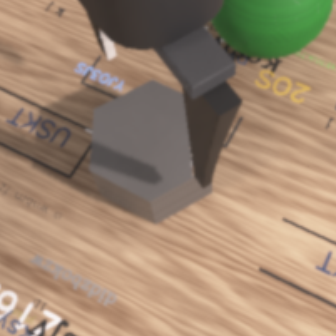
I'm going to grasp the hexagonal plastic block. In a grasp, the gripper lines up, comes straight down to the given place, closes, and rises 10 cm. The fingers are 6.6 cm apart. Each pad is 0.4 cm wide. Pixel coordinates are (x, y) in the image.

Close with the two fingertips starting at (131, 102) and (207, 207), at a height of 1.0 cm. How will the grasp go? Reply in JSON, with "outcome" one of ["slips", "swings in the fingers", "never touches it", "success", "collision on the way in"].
{"outcome": "success"}
